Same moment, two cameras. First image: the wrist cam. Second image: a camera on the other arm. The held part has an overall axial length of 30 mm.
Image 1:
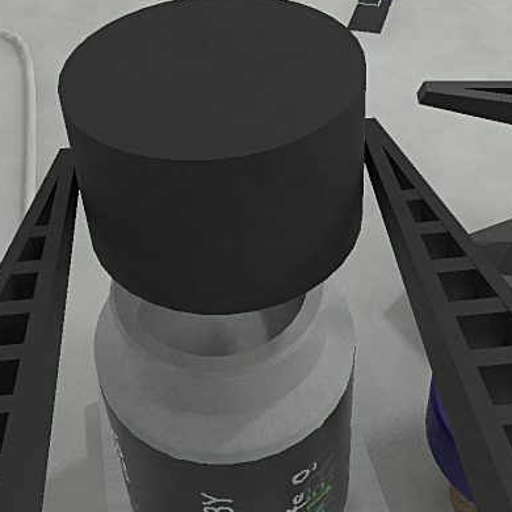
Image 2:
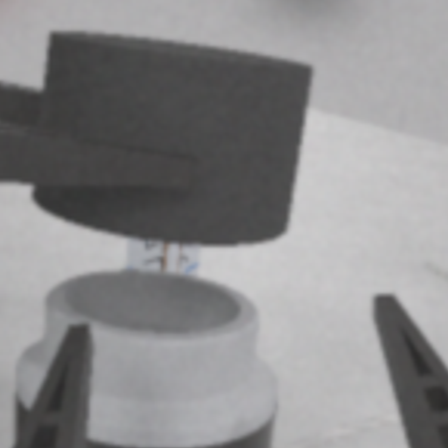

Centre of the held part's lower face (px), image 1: (224, 207)
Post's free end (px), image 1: (217, 278)
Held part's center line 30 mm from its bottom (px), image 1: (210, 65)
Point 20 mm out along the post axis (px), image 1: (209, 203)
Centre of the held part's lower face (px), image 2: (159, 209)
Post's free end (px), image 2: (153, 300)
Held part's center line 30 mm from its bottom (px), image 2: (181, 49)
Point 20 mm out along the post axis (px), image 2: (161, 201)
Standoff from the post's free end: 18.9 mm
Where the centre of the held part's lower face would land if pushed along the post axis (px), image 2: (152, 305)
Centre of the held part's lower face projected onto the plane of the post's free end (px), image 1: (231, 278)
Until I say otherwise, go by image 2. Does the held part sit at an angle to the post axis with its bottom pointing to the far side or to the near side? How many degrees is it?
Near side, 1°
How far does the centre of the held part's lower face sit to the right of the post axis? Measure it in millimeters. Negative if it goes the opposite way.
-0.2
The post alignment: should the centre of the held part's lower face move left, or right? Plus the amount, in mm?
Right, 0.2 mm
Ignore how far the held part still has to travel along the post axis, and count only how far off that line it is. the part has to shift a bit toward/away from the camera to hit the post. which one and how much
away, 2.6 mm
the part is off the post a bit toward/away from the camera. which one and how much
toward, 2.6 mm
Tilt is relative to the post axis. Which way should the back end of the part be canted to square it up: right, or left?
It should be canted left.
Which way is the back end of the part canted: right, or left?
It's canted right.
